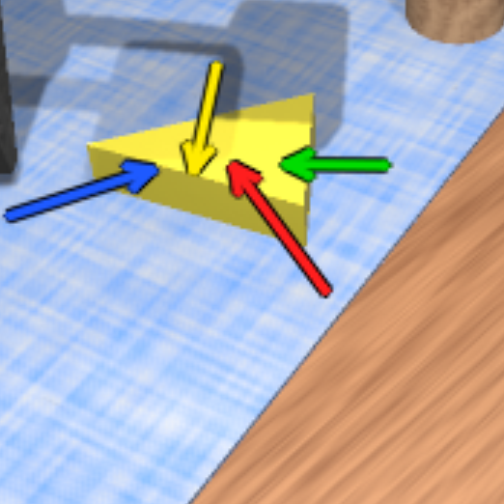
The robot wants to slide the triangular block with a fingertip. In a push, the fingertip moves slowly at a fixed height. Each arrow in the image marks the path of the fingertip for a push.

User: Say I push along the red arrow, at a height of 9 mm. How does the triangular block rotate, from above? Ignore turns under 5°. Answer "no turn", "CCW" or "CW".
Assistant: CCW
